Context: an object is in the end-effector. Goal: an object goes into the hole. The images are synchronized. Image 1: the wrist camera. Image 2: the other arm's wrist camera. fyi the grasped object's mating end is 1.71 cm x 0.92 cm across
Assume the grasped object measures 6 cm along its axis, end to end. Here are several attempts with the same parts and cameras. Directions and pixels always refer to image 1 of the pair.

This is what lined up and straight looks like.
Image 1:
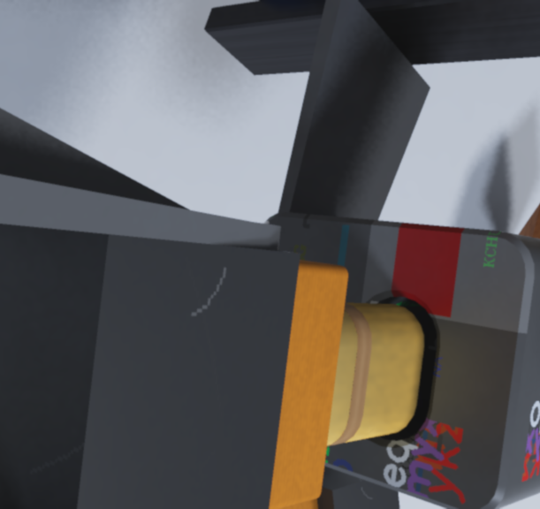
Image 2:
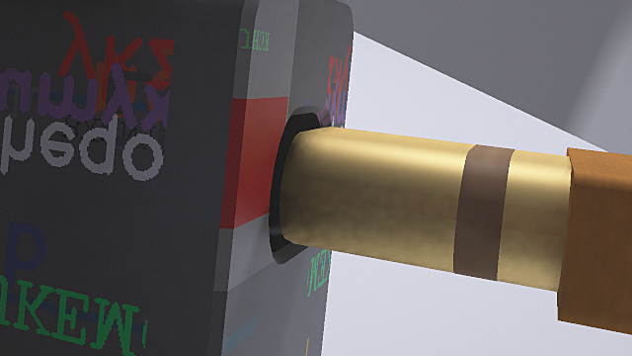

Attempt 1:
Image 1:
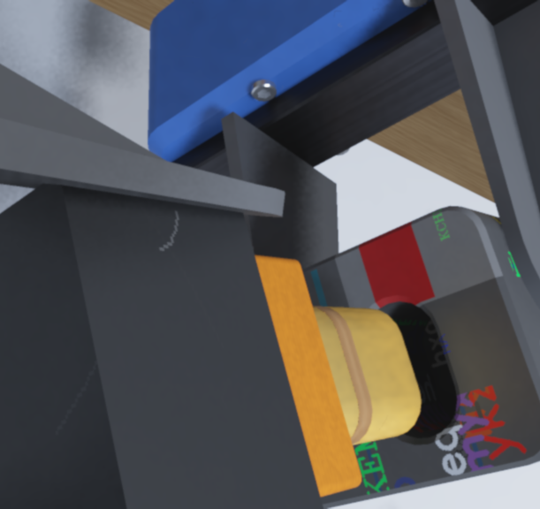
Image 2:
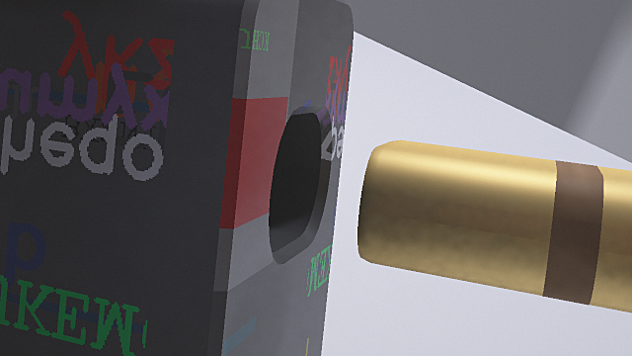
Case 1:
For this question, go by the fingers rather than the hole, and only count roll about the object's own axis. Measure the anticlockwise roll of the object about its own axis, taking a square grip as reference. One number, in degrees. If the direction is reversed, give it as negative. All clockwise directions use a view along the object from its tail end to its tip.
28
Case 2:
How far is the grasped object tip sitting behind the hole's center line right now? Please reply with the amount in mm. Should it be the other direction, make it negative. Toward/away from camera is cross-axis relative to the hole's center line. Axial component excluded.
0.4
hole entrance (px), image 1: (405, 368)
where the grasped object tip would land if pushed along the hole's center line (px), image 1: (403, 370)
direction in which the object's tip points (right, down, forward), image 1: [0.67, 0.07, 0.74]

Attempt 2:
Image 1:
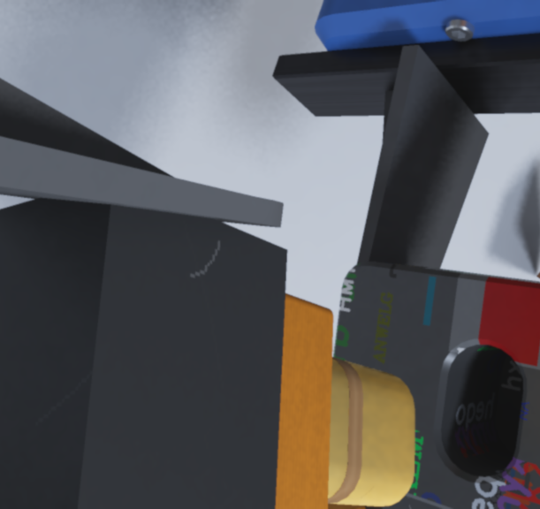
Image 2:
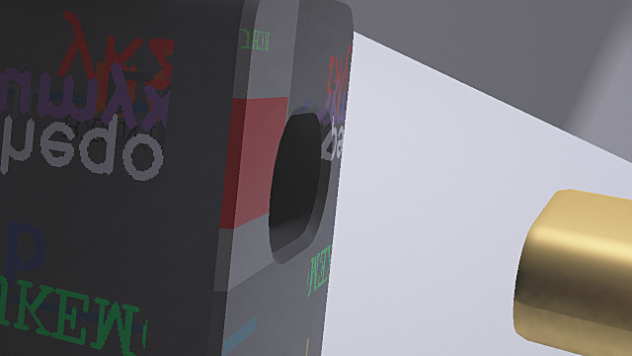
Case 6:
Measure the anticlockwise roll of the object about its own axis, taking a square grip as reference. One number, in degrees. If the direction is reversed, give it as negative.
14
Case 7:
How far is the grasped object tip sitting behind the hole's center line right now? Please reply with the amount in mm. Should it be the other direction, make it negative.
4.7
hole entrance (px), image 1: (478, 410)
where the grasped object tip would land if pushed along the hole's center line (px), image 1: (450, 425)
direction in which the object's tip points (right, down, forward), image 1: [0.68, 0.25, 0.69]

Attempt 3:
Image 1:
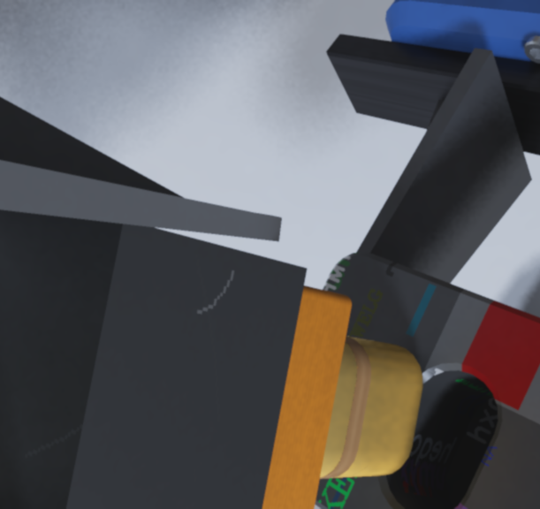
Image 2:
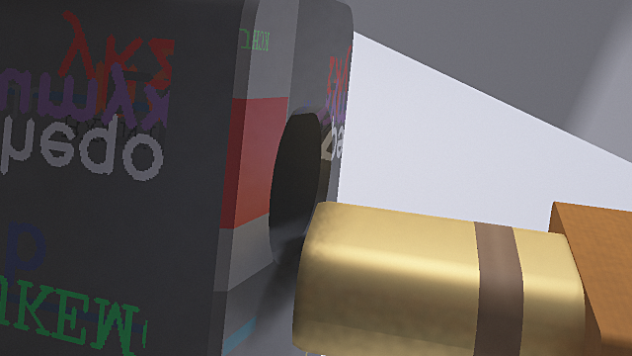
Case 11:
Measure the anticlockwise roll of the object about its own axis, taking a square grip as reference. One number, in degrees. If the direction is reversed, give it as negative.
0
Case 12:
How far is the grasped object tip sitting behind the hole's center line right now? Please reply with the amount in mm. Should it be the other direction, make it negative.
7.1
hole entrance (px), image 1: (437, 441)
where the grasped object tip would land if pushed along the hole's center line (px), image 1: (391, 410)
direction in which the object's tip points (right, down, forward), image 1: [0.69, 0.17, 0.70]
